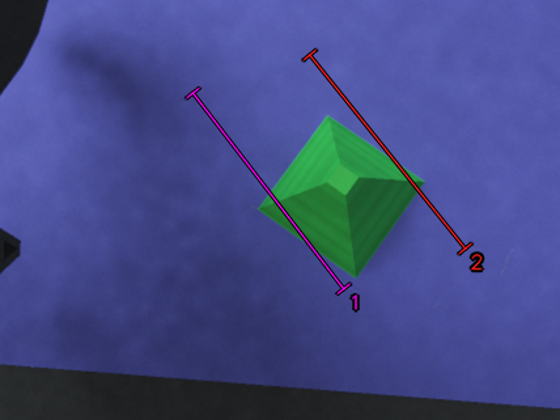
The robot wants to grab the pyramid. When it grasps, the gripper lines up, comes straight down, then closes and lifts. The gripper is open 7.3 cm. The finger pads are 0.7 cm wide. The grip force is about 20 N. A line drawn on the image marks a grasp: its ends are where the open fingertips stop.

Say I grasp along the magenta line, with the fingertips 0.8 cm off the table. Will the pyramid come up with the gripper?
No
